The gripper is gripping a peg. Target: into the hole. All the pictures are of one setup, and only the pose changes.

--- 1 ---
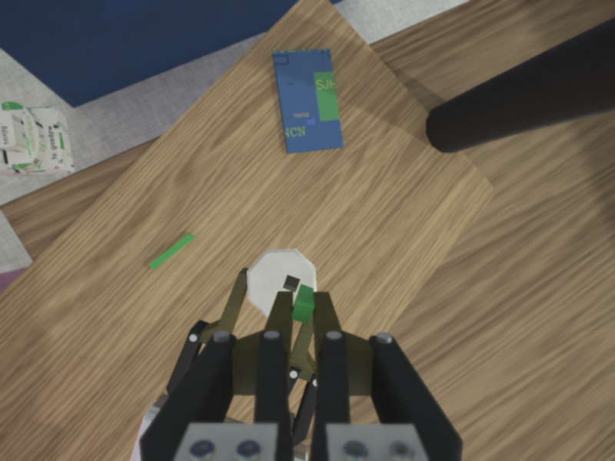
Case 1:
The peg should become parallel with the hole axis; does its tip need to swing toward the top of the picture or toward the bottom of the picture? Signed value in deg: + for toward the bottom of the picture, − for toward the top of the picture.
1
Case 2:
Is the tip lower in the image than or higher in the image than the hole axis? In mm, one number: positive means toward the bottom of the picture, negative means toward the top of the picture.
3
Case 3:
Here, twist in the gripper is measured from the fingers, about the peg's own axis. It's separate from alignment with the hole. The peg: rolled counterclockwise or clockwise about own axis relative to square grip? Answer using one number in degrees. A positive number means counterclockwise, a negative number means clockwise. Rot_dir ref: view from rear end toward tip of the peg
-19
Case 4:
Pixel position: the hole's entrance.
x=291, y=283
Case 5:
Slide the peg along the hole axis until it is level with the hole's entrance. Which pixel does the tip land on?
x=304, y=288
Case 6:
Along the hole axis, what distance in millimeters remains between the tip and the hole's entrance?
Unclear when looking along the axis: about 13 to 35 mm. A look from the side would settle it.

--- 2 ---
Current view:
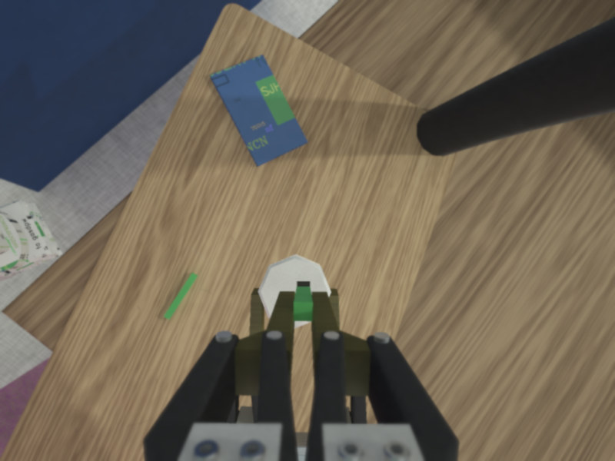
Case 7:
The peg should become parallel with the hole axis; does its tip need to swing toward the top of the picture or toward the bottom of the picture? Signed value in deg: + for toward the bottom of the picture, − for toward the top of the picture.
0
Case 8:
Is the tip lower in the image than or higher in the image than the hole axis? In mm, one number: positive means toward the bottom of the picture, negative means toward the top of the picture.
0
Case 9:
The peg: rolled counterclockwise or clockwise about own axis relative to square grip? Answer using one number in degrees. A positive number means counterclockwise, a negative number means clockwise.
0
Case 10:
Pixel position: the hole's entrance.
x=303, y=288
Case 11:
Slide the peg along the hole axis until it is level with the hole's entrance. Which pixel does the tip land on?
x=303, y=288
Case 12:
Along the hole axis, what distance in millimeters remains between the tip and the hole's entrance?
Unclear when looking along the axis: about 17 to 40 mm. A look from the side would settle it.

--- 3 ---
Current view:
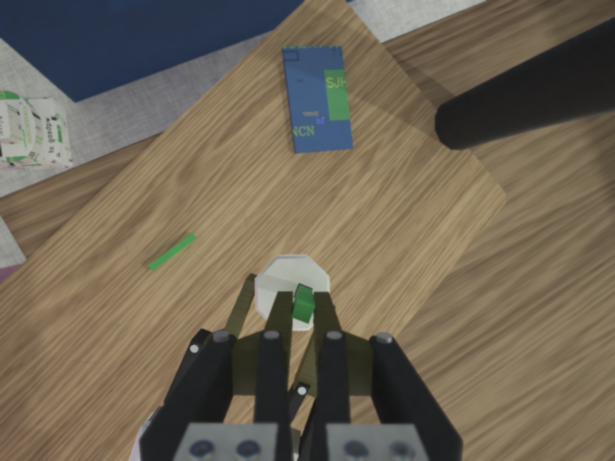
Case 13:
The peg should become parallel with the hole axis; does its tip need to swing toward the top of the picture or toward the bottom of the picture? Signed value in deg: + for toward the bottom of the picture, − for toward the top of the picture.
0
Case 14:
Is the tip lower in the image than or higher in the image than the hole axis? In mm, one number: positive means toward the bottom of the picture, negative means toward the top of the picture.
0
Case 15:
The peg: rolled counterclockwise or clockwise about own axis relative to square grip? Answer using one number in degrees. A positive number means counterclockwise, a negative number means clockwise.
-21
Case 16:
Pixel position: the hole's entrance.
x=303, y=292
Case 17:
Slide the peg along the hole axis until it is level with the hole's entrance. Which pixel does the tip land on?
x=303, y=292
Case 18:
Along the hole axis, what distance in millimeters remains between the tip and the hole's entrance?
Unclear when looking along the axis: about 0 to 17 mm. A look from the side would settle it.

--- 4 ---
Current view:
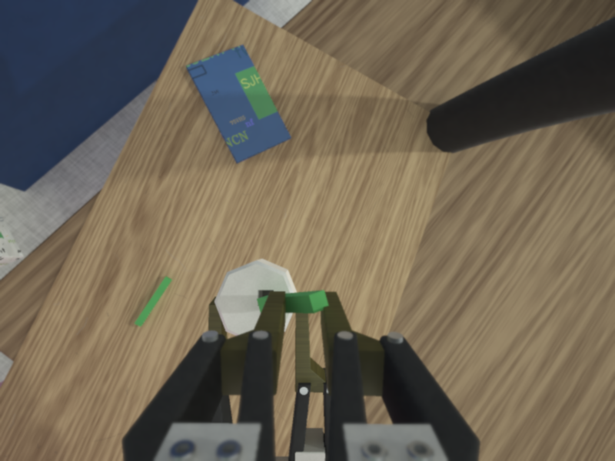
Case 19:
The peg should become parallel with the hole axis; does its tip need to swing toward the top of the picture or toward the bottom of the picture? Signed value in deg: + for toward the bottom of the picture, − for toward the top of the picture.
-8
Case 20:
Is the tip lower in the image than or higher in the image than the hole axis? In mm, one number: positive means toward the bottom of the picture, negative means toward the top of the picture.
3
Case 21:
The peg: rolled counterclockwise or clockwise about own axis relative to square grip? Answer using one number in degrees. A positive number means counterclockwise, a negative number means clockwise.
18
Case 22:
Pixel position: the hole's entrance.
x=265, y=297
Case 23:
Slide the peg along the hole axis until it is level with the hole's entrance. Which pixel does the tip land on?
x=265, y=302
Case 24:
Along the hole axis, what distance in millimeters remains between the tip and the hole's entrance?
Unclear when looking along the axis: about 0 to 16 mm. A look from the side would settle it.
